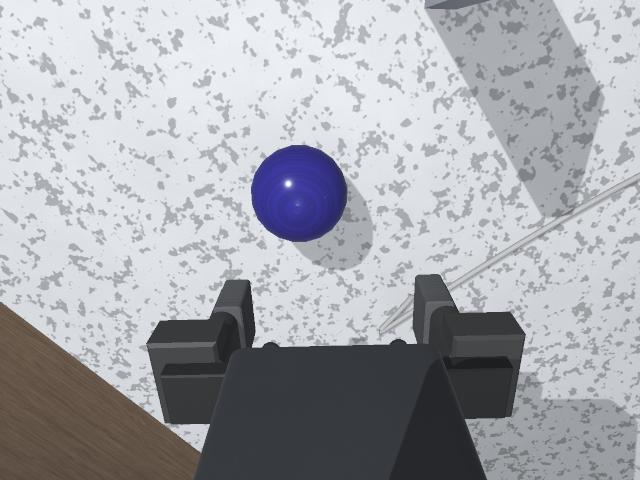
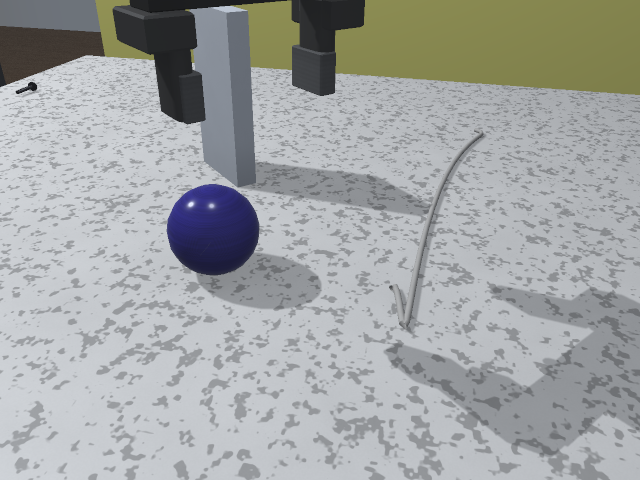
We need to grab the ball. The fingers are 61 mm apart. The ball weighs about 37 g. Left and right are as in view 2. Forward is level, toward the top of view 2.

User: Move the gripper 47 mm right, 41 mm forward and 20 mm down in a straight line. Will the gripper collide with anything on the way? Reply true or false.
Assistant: false
